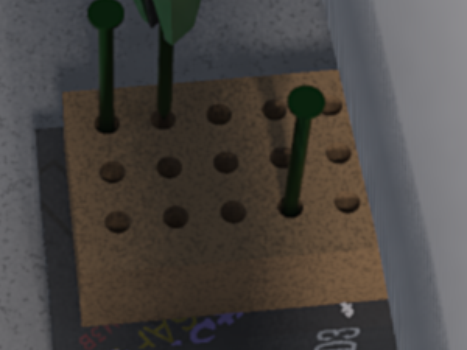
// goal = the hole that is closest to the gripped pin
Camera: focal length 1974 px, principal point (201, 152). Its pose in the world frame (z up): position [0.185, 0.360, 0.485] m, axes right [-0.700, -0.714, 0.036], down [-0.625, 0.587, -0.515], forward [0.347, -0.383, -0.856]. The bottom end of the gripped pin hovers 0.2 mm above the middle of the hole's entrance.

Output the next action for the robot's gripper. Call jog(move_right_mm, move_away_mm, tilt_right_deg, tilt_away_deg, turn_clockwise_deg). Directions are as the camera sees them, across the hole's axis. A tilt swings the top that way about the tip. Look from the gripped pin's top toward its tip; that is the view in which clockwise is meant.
jog(-0.2, 0.1, 0, 0, 0)
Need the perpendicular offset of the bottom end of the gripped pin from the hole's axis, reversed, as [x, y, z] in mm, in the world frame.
[0.2, 0.0, 0.0]
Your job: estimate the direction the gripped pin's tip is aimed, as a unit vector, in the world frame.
[0.00, 0.00, -1.00]
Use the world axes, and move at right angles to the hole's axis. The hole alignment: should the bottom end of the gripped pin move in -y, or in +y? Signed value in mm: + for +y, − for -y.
0.0
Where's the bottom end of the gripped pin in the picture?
(163, 119)
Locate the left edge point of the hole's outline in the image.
(150, 118)
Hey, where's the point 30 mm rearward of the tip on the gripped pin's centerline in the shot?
(166, 51)
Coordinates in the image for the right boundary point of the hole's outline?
(176, 119)
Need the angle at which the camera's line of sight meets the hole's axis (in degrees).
32 degrees
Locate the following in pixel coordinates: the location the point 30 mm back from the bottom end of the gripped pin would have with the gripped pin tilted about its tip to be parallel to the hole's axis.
(166, 51)
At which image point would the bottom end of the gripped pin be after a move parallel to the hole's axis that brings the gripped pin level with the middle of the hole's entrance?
(163, 119)
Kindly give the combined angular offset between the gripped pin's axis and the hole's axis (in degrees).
0 degrees
